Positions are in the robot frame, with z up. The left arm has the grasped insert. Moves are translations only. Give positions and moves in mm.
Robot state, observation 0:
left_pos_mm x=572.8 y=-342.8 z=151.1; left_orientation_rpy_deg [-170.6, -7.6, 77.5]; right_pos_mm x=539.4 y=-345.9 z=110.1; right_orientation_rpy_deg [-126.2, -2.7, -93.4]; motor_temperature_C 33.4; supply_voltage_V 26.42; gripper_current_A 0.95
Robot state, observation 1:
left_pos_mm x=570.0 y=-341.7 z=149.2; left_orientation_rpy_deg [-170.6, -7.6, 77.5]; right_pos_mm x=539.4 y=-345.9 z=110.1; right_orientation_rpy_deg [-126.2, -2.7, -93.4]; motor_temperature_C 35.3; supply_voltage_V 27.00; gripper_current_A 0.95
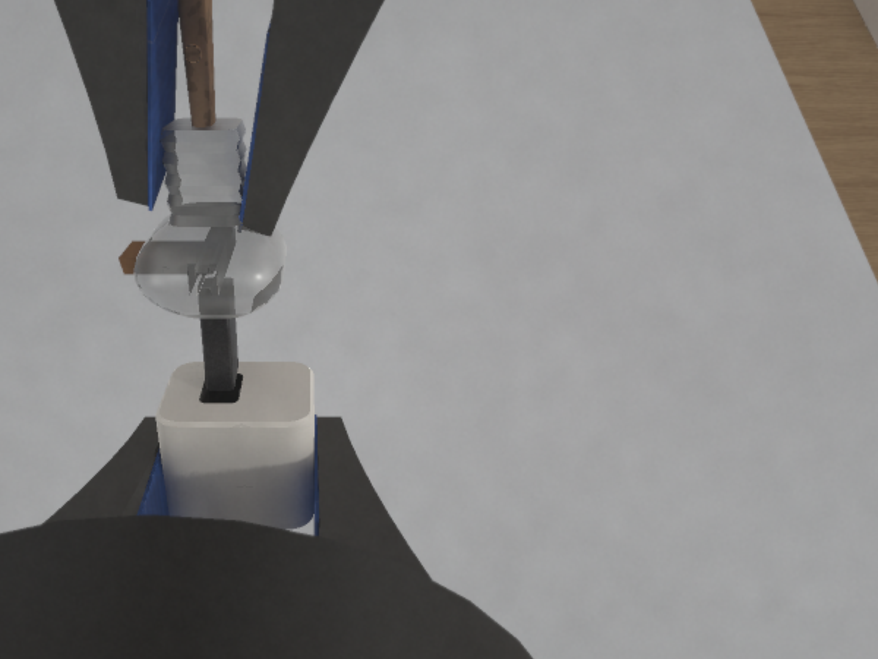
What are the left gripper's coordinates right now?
x=570.0 y=-341.7 z=149.2
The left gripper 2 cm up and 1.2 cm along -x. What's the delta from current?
x=-12.0 y=0.0 z=20.0
